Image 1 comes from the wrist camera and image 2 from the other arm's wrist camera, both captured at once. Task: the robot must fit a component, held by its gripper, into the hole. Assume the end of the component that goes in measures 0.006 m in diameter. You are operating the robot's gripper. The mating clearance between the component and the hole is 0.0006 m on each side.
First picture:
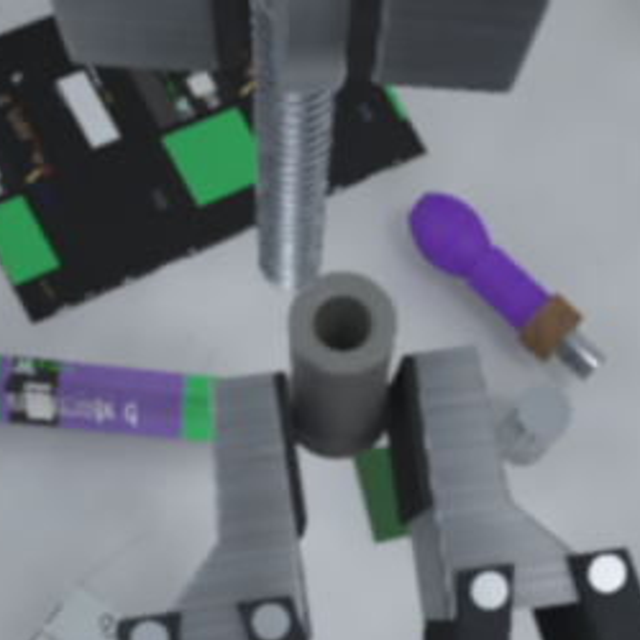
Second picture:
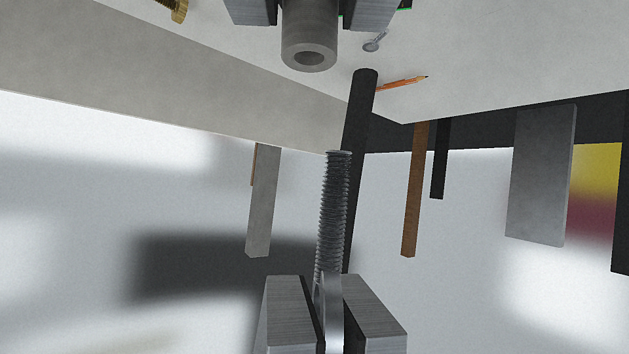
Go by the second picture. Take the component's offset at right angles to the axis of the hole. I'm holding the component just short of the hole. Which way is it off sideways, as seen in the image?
Right.
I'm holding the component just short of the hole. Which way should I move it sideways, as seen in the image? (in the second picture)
Left.
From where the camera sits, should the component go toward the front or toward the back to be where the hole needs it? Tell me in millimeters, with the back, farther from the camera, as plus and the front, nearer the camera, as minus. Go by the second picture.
+5.1 mm
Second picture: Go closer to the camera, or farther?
Farther.
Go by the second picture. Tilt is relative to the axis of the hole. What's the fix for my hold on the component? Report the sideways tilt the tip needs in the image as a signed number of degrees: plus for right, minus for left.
-3°
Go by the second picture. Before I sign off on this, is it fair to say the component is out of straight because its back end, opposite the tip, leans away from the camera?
Yes
